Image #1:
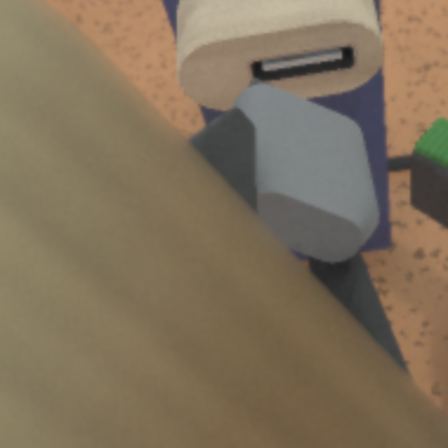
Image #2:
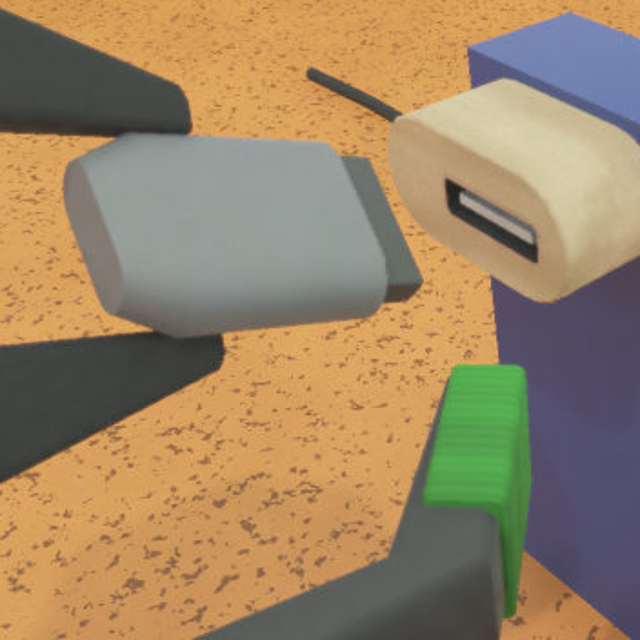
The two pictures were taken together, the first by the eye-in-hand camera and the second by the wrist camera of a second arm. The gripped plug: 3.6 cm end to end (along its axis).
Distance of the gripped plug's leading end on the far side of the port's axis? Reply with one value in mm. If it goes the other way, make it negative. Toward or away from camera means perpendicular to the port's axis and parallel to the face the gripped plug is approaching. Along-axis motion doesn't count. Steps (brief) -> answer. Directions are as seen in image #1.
Image #1: tip at x=296, y=109, port at x=302, y=64
Image #2: tip at x=387, y=229, port at x=490, y=219
Let g be the gap along the axis, d the offset away from image #1's camera, and s the offset to the right in image #1
s ≈ -2.2 mm
In image #1 it looks 7.6 mm out along the axis: 0.7 g + 0.71 d + 0.01 s = 7.6
In image #2 it looks -4.4 mm across the axis (down is positive): 0.79 d + 0.61 s = -4.4
Solving: g = 14.8 mm, d = -3.9 mm
Answer: -3.9

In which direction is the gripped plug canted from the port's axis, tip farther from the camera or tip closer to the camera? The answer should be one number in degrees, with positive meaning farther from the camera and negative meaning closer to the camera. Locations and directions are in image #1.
21

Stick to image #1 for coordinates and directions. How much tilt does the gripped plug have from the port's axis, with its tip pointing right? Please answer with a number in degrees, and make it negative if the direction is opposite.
1

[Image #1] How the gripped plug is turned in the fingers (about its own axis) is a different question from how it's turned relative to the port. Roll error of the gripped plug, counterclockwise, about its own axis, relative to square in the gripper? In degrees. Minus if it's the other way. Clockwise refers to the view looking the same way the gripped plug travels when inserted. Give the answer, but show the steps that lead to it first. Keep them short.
Across its tip, its midline runs from x=246, y=88 to x=344, y=130
Square in the fingers, that would run from x=263, y=69 to x=327, y=147
So it's rolled about 28° counterclockwise
Answer: 28

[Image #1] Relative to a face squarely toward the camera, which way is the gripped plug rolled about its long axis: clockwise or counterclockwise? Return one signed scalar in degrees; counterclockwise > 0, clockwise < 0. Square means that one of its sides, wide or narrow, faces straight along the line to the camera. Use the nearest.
-29

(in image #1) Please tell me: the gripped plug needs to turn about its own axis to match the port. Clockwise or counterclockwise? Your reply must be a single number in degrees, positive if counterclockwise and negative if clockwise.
35
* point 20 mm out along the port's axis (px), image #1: x=314, y=144
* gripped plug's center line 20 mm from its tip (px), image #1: x=300, y=168
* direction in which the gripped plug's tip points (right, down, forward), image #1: [-0.01, -0.54, 0.84]
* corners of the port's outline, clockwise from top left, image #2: x=443, y=175, x=536, y=228, x=539, y=266, x=448, y=212
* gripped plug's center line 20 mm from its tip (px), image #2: x=238, y=233
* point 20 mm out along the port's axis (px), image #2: x=367, y=277
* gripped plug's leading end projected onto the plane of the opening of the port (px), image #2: x=477, y=189
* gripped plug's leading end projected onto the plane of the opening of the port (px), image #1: x=289, y=52

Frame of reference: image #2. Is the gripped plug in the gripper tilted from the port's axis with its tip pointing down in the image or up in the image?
down

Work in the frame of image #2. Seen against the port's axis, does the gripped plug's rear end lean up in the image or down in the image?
up

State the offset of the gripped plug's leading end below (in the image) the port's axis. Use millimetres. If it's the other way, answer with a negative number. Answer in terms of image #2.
-4.4

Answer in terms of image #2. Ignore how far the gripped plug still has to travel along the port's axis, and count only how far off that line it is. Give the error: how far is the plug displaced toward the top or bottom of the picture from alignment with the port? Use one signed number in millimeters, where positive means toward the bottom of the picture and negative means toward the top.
-4.4 mm
